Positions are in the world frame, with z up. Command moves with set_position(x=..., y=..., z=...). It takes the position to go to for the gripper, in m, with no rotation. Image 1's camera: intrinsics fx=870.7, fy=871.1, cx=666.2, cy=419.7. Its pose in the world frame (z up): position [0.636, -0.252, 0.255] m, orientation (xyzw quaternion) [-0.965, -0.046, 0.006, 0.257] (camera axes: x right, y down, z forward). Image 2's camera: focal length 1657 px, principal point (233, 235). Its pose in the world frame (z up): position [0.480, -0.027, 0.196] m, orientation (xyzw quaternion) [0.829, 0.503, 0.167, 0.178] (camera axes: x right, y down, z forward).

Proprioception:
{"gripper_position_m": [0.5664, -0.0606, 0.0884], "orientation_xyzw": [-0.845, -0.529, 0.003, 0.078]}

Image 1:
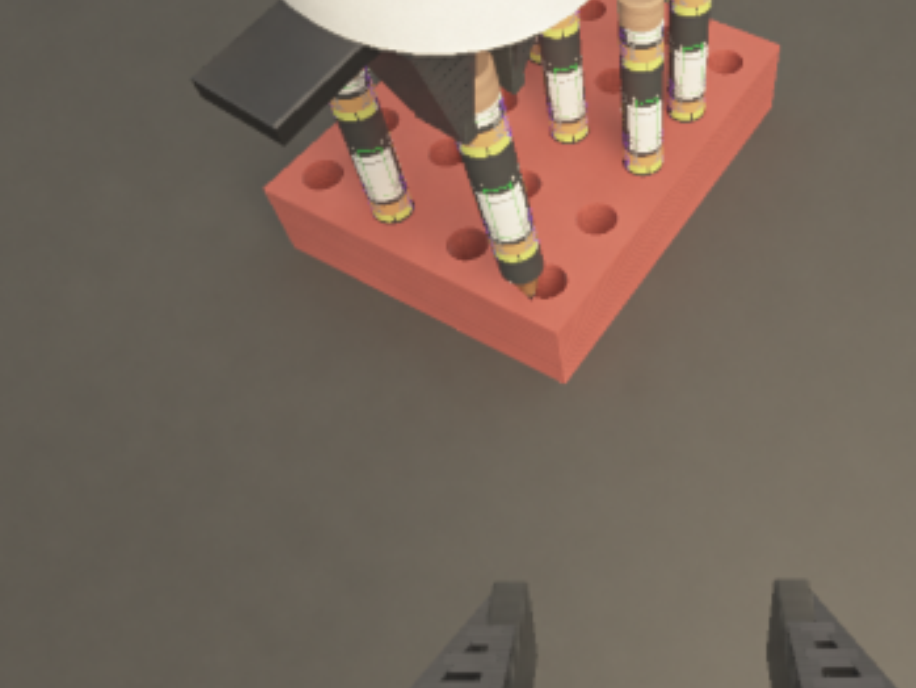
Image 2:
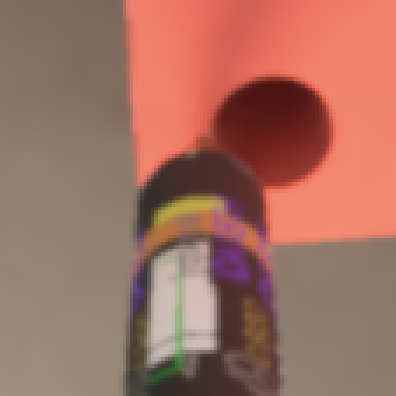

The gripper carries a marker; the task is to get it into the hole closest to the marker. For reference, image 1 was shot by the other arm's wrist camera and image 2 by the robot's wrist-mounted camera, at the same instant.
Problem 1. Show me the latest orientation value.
[-0.845, -0.529, 0.003, 0.078]
